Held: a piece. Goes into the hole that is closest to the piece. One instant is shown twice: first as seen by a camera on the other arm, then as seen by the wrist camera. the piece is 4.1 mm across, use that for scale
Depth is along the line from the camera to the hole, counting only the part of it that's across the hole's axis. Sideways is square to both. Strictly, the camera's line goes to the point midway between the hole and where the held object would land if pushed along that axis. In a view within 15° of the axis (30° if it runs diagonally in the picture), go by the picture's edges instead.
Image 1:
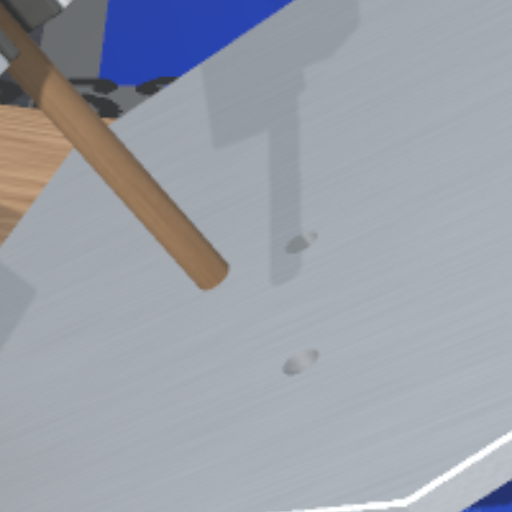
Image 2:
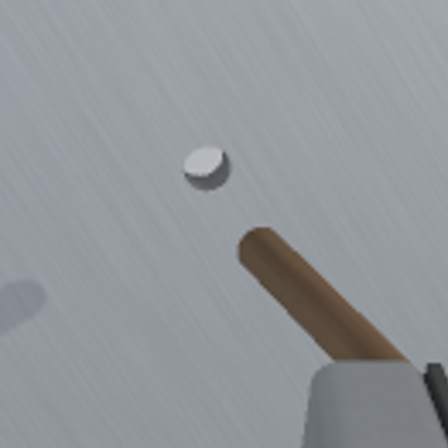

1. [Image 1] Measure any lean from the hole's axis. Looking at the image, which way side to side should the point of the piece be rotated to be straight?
Left

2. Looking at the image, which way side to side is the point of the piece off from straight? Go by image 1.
Right

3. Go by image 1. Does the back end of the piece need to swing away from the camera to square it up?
Yes

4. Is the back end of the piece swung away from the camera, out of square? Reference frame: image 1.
No

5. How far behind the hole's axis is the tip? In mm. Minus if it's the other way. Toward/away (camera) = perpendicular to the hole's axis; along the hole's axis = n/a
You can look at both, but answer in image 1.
0.3
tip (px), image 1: [213, 276]
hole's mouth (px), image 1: [300, 361]
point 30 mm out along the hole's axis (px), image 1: [167, 147]
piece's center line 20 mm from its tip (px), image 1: [105, 152]
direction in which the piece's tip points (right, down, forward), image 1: [0.65, 0.63, 0.41]
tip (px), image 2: [259, 248]
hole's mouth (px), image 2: [207, 169]
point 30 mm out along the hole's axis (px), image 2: [273, 298]
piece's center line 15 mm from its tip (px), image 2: [329, 319]
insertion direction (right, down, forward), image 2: [0.00, -0.30, 0.96]
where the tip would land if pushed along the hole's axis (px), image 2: [229, 190]
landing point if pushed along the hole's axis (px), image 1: [275, 375]

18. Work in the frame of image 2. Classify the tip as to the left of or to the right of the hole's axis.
right

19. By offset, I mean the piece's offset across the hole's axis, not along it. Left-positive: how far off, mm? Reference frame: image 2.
-0.9 mm

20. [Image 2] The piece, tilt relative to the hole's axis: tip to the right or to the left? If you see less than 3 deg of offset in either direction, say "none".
left
